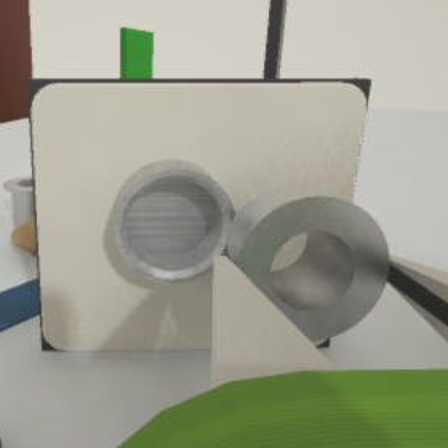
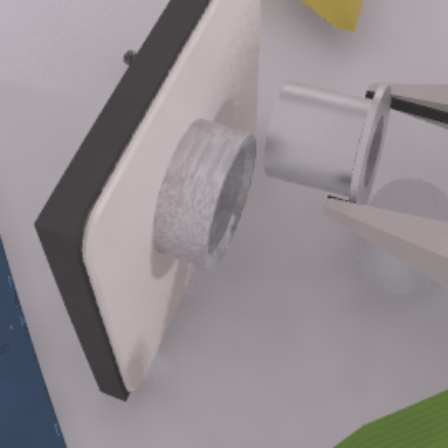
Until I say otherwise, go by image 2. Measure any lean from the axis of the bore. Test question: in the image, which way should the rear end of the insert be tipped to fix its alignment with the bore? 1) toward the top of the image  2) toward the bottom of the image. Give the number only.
2
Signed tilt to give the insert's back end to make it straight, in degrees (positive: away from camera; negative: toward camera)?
+4°
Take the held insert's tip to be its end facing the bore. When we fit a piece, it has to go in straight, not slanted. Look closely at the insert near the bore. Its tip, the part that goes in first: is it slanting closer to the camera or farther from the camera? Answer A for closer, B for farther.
B
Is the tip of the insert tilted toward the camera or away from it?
away
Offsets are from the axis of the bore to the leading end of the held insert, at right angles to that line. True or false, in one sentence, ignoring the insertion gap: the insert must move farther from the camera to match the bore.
False, it must not move farther from the camera.
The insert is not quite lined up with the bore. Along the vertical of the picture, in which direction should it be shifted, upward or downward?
Downward
